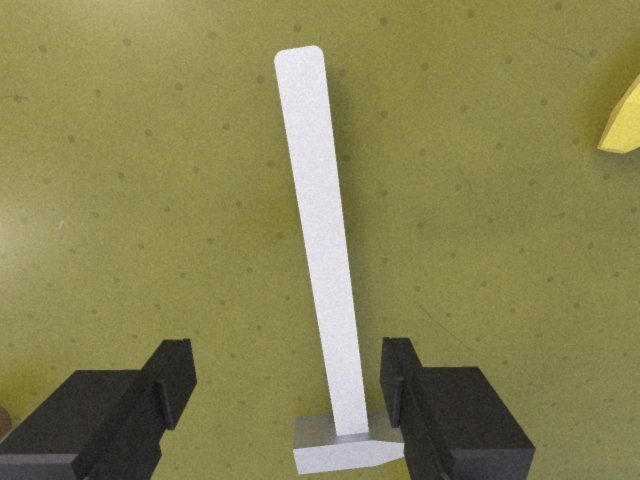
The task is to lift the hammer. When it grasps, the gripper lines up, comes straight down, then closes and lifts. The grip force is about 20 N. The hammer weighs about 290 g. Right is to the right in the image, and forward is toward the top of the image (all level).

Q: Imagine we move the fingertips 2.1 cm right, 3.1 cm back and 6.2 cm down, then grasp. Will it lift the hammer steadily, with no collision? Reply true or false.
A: true
